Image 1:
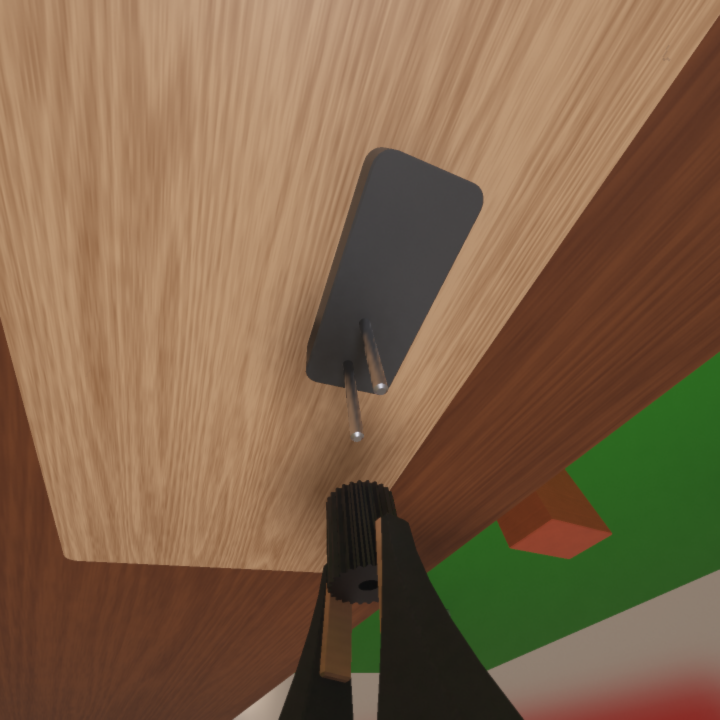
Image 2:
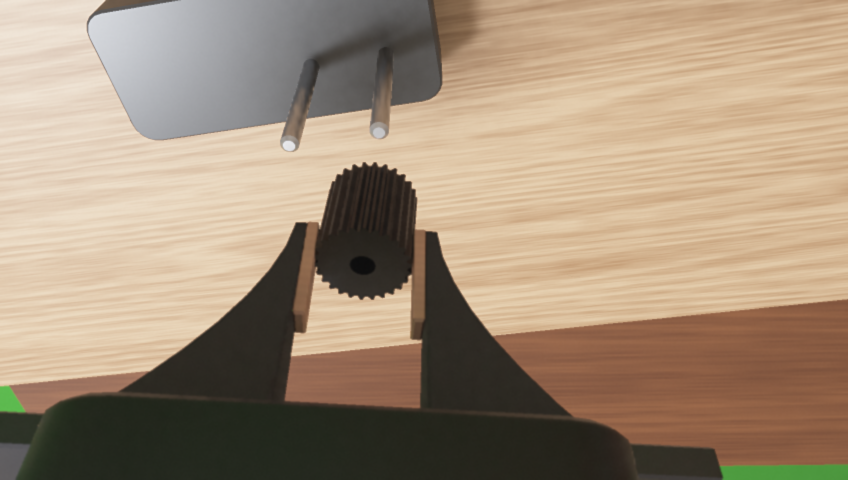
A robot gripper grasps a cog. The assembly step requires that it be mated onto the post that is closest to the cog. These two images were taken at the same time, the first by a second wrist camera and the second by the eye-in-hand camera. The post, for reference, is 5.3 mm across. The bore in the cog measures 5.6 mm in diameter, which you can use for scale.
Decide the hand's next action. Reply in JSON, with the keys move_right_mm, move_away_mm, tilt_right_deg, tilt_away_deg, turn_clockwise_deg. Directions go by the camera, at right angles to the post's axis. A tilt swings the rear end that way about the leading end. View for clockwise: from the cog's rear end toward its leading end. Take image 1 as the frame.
{"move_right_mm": 1.8, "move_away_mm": 1.5, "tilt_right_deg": 0, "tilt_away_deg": 3, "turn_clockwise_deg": 0}
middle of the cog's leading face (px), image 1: (359, 501)
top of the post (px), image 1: (357, 439)
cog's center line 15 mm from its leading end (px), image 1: (365, 551)
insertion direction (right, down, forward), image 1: [-0.10, -0.57, 0.81]
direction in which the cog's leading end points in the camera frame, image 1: [-0.09, -0.53, 0.84]
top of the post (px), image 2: (379, 132)
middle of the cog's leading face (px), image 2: (373, 198)
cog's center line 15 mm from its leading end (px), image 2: (366, 240)
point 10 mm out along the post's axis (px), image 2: (377, 153)
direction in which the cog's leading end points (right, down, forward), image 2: [0.04, -0.66, 0.75]
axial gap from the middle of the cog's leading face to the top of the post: 26.3 mm
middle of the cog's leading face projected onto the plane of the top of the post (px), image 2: (378, 140)
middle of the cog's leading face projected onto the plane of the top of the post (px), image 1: (352, 437)
